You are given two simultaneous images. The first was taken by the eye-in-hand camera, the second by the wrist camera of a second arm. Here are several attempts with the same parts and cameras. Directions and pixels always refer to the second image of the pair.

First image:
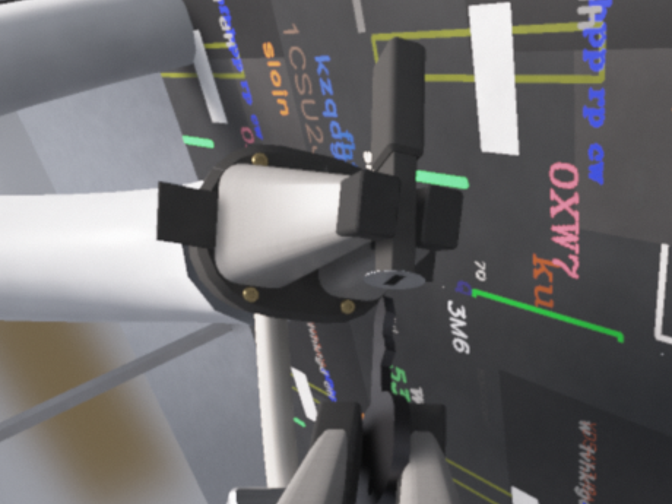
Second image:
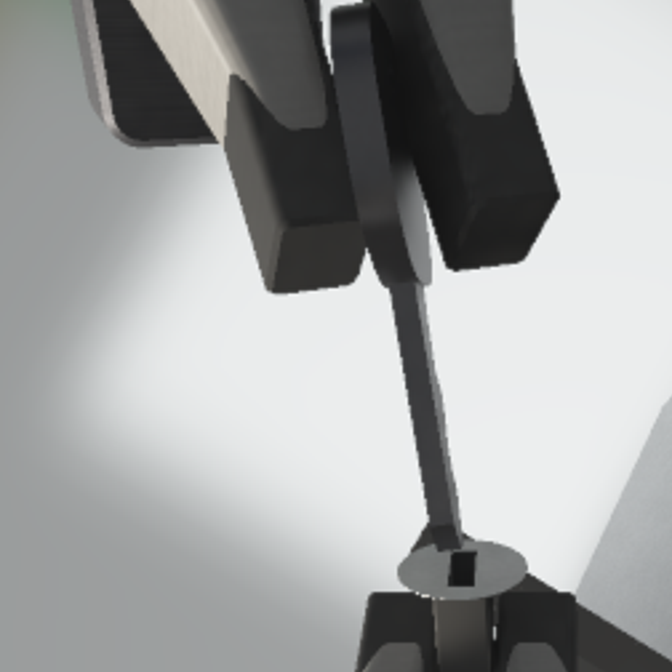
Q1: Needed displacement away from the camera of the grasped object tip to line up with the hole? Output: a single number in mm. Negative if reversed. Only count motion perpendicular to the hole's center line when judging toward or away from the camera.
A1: 3
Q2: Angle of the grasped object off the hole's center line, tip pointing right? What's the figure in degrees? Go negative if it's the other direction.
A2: 5.5
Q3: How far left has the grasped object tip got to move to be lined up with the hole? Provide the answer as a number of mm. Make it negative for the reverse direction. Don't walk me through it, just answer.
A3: -1
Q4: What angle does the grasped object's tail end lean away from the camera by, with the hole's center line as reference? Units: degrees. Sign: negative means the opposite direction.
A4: 18.0
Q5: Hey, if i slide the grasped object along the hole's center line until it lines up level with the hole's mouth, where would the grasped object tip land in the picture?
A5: (453, 581)

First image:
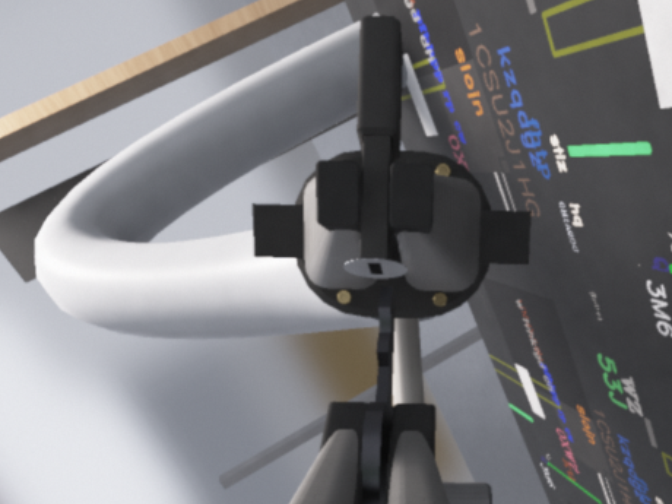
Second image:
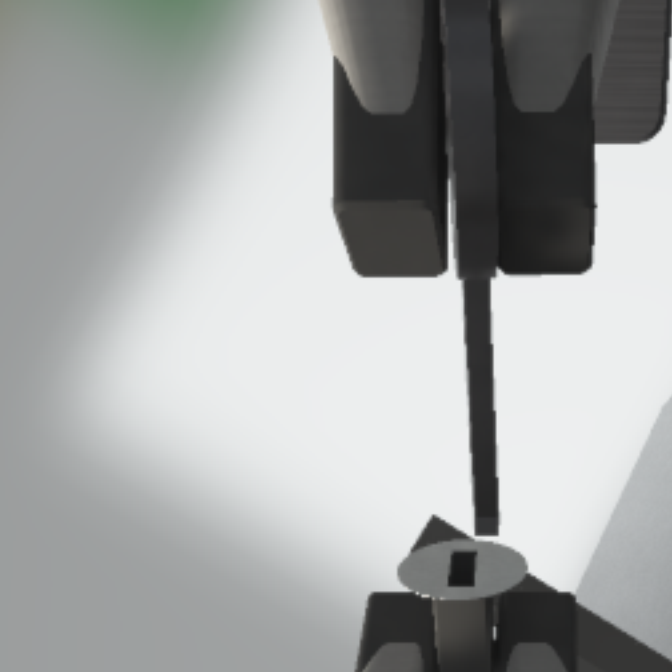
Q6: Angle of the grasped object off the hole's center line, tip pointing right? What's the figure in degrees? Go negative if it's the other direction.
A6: -0.4
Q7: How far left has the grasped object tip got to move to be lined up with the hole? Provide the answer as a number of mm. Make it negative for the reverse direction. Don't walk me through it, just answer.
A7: 3
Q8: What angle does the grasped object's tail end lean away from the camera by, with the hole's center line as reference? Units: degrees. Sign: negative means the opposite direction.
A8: 5.6
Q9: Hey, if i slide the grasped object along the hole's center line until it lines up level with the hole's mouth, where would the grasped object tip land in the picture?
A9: (488, 568)

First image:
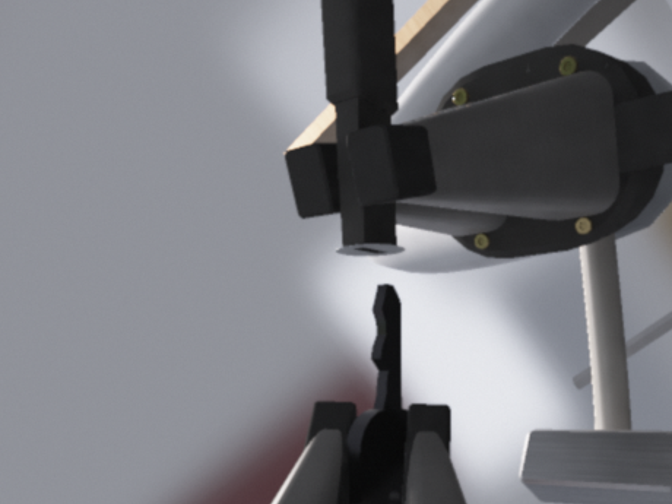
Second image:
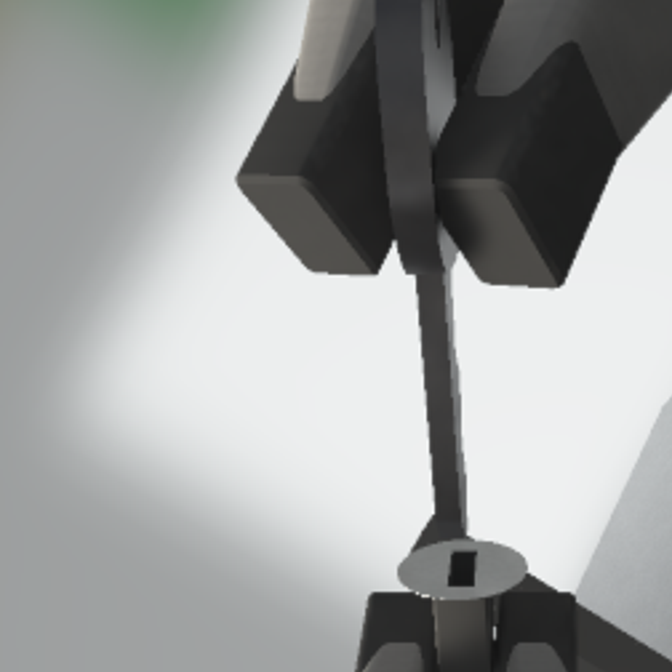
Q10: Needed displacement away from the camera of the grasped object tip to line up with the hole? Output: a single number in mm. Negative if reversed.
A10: 5
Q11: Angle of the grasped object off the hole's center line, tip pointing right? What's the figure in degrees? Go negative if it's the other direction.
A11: 0.4
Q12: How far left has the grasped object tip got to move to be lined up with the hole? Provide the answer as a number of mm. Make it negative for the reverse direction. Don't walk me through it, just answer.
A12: -1
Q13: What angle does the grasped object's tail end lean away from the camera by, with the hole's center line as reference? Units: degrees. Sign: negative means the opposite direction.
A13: 2.9
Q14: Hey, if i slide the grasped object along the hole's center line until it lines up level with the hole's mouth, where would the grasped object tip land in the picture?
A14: (458, 590)

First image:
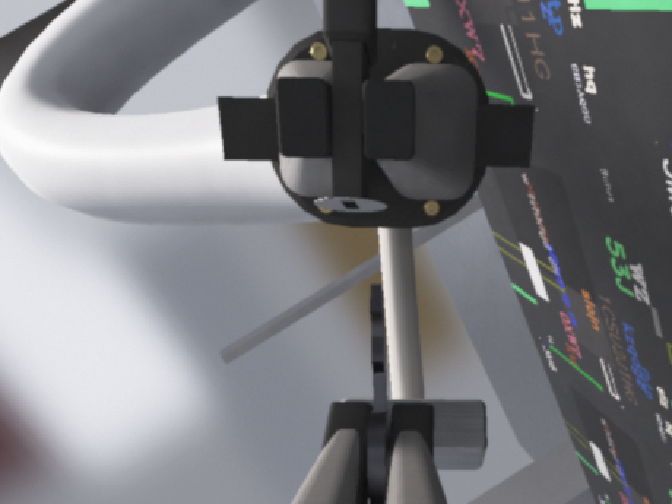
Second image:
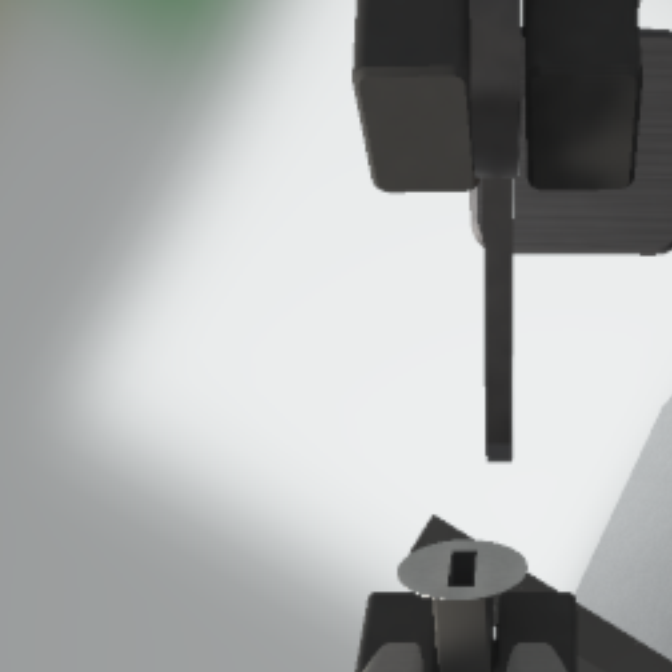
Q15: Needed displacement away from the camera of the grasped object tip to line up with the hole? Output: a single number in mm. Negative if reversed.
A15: 5
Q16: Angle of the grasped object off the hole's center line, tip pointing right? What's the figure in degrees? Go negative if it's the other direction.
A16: -2.2
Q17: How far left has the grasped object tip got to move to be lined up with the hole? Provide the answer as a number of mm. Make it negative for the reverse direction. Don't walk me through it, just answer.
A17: 4
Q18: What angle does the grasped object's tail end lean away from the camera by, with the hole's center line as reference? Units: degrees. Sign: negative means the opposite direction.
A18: -0.7
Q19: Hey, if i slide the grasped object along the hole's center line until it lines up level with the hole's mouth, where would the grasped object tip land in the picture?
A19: (505, 590)

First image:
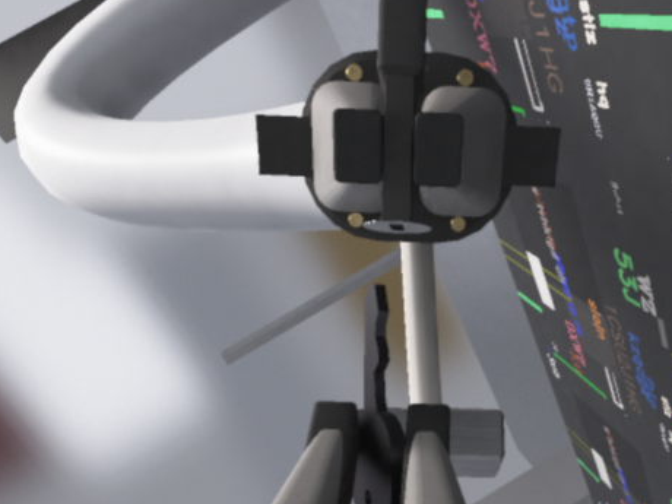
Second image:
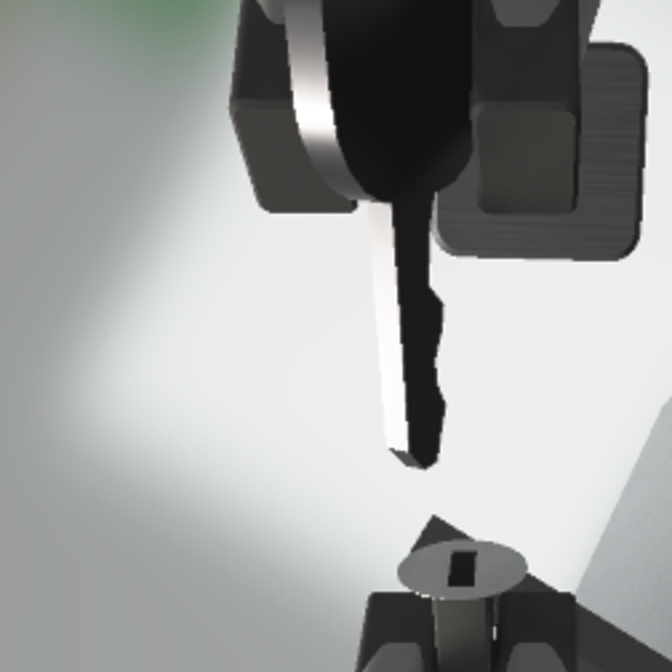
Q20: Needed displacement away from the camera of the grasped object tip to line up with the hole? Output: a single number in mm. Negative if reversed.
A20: -1
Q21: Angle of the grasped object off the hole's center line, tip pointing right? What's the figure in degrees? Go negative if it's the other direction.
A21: -1.0
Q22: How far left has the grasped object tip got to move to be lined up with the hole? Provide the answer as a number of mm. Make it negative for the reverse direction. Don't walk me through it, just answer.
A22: -3
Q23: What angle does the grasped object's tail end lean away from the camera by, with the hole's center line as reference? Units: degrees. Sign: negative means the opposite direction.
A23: -0.4
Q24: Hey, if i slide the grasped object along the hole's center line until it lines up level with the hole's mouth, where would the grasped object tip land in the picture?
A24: (429, 565)
